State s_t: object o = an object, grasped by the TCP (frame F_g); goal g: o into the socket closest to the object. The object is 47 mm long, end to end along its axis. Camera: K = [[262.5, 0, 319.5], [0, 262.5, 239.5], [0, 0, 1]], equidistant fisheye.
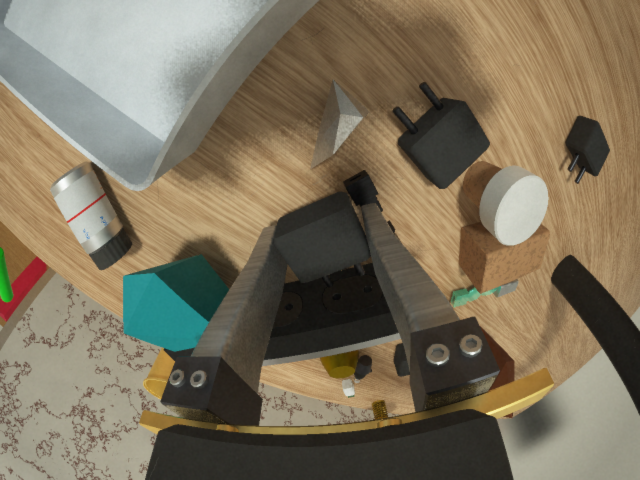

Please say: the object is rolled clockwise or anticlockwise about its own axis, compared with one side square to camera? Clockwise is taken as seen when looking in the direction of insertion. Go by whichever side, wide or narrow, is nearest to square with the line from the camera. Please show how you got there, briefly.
Across its tip, its midline runs from (327, 286) to (365, 272)
Square to the camera, that would run from (328, 289) to (363, 269)
So it's rolled about 14° clockwise
=> clockwise
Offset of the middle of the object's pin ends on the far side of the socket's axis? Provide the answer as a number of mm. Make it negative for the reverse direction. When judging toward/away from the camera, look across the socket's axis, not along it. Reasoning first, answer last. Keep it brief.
Tip at (346, 279), socket at (352, 292)
Gap along the axis ≈ 12.6 mm
Pushed straight in, it lands at (349, 294)
Its miss has a component of 1.1 px nearer to the camera
Scale that way ≈ 1.19 px/mm
Offset = 1.1 / 1.19 = 0.9 mm
=> -0.9
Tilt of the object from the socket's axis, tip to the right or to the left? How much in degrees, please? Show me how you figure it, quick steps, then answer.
Tip at (346, 279)
30 mm back along its center line: (323, 240)
If it were straight, that would be at (335, 236)
The difference has a component of 12.0 px to the left
At about 2.01 px/mm, that's 12.0 / 2.01 = 6.0 mm
Its rear end leans asin(6.0 / 30) = 12° that way, so its tip points to the right
=> 12° right
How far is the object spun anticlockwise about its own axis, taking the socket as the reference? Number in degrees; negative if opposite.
-3
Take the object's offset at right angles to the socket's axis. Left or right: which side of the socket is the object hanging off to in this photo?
left
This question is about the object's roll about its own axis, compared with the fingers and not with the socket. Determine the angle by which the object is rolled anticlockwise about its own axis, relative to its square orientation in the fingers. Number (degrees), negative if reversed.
2
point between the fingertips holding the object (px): (322, 233)
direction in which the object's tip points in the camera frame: [0.43, 0.74, 0.52]
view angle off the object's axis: 48°
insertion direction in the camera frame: [0.24, 0.81, 0.54]
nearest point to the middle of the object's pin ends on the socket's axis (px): (348, 277)
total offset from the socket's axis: 1.9 mm
